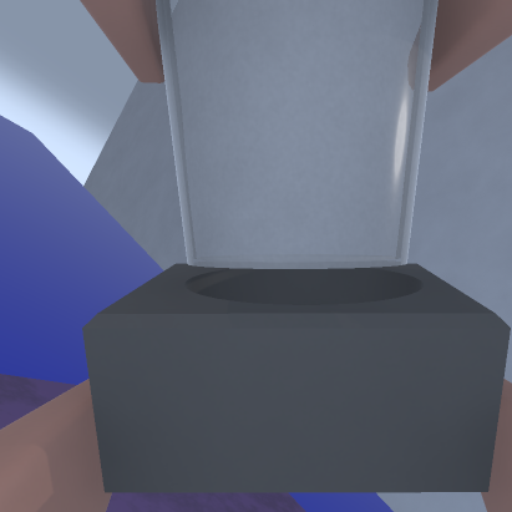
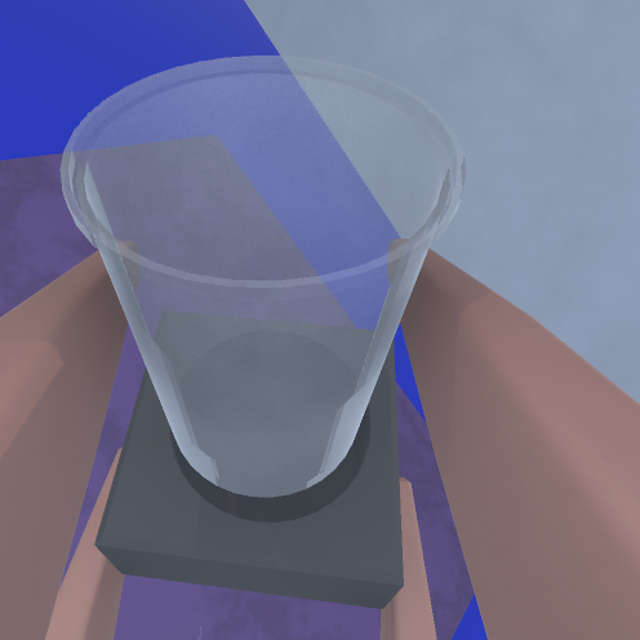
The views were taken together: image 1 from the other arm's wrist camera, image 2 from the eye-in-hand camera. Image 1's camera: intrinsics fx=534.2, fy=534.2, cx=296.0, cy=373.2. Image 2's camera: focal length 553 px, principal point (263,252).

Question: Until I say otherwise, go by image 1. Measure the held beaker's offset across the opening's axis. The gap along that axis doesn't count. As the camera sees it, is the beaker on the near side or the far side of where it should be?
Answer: the far side
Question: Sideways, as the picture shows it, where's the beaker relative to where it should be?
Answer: Too far left
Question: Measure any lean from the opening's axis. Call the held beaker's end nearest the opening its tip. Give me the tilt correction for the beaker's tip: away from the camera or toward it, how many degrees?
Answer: Away from the camera, 5°
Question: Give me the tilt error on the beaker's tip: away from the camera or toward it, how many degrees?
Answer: Toward the camera, 5°
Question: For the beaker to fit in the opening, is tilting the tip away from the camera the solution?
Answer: Yes
